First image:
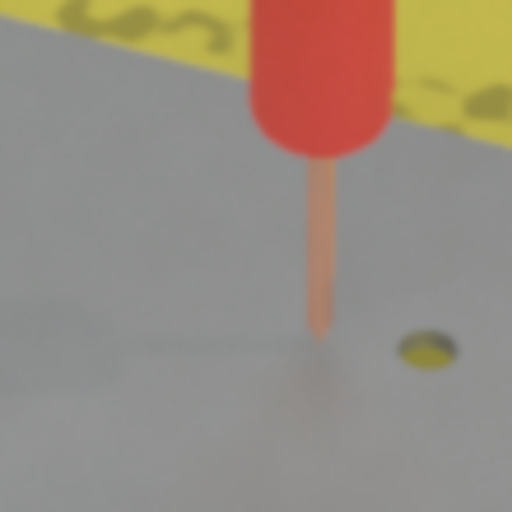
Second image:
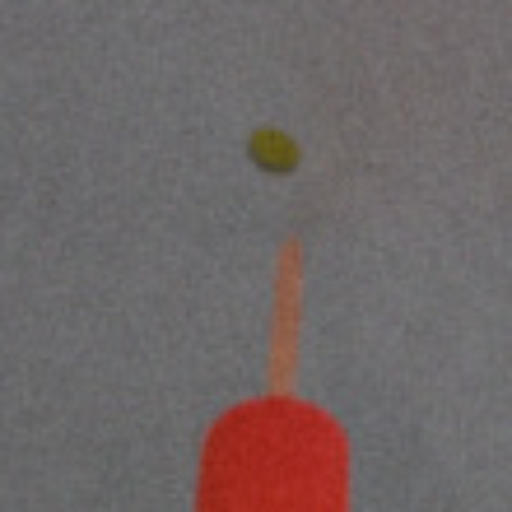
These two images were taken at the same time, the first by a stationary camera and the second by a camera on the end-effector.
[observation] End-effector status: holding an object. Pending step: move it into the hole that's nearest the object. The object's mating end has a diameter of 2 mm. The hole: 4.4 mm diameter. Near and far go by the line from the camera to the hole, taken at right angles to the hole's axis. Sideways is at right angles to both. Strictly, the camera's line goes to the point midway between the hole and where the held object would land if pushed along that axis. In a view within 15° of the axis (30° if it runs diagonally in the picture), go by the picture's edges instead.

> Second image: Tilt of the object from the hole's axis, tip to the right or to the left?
left
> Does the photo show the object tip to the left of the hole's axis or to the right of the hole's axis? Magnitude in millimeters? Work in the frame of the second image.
right, 4.7 mm
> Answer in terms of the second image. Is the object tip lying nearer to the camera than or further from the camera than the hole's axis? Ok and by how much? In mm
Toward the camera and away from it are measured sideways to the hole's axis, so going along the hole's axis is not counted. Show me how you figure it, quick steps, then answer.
The second image: tip at (292, 236), hole at (273, 151)
The first image: tip at (319, 341), hole at (427, 350)
Let g be the gap along the axis, d the offset away from the second image's camera, and s the offset to the right in the second image
s ≈ 4.7 mm
In the second image it looks 5.2 mm out along the axis: 0.59 g + 0.81 d - 0.02 s = 5.2
In the first image it looks -7.9 mm across the axis (right is positive): -0.8 d - 0.6 s = -7.9
Solving: g = 0.3 mm, d = 6.4 mm
So: further, 6.4 mm
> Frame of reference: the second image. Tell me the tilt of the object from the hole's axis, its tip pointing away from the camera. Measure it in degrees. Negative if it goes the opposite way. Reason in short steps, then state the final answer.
Tip at (292, 236)
30 mm back along its center line: (276, 451)
If it were straight, that would be at (161, 458)
The difference has a component of 49.5 px nearer to the camera
At about 10.55 px/mm, that's 49.5 / 10.55 = 4.7 mm
Its tail end leans asin(4.7 / 30) = 9° that way, so its tip points further from the camera
So: 9
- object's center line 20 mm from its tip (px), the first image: (320, 184)
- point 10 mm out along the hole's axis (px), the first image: (432, 245)
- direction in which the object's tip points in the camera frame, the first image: [0.04, 0.67, 0.74]
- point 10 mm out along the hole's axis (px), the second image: (231, 216)
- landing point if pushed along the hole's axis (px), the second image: (292, 235)
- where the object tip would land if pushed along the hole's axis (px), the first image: (319, 343)
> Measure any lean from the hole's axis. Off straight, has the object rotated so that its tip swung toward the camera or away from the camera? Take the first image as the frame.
Away from the camera
